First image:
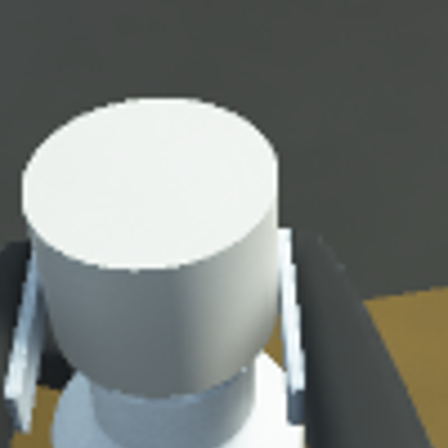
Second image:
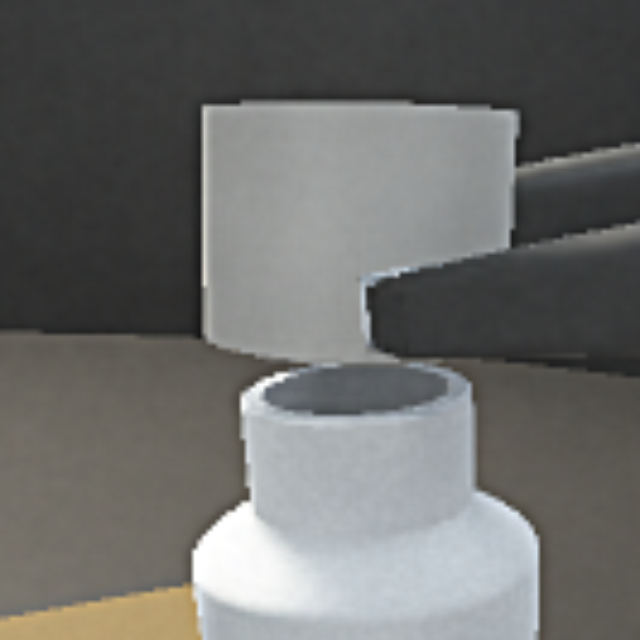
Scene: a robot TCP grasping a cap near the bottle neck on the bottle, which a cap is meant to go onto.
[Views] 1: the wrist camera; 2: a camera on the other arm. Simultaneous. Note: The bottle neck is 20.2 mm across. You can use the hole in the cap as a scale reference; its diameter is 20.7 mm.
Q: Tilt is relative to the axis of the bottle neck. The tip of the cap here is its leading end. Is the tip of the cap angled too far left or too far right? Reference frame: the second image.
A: Too far left
